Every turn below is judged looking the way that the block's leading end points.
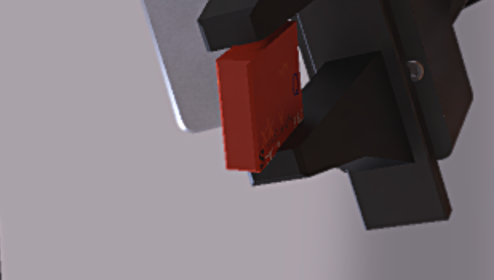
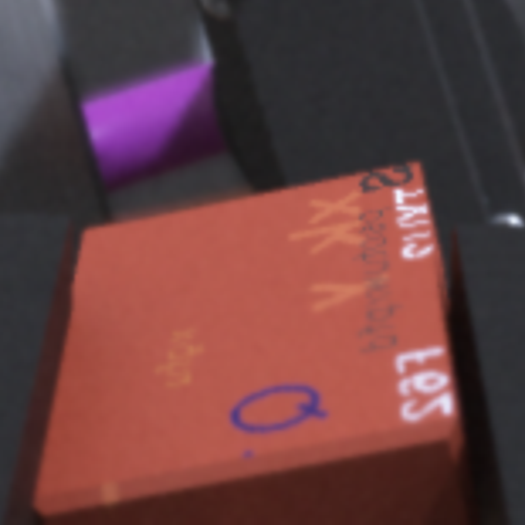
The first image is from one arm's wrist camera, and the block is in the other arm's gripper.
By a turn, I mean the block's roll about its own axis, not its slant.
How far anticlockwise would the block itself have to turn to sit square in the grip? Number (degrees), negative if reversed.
-14
